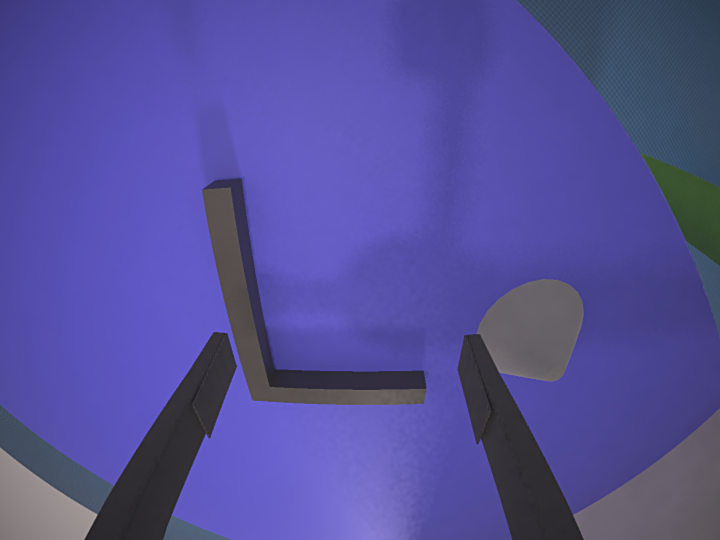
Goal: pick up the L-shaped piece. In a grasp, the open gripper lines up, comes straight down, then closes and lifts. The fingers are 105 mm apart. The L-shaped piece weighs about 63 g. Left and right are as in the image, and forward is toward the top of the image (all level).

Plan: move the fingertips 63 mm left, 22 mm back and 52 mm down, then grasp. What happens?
It's held firmly, and lifts cleanly.

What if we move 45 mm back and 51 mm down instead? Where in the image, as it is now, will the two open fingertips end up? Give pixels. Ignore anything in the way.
(269, 351) and (432, 352)

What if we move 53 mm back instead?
(253, 419) and (443, 422)

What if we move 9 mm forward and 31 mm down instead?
(247, 298) and (451, 299)

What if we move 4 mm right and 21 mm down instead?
(252, 324) and (460, 324)

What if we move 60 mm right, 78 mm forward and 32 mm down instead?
(361, 161) and (581, 173)

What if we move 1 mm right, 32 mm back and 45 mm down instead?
(265, 341) and (437, 342)

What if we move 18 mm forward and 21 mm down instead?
(238, 294) and (457, 295)

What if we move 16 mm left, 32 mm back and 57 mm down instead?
(244, 328) and (408, 330)
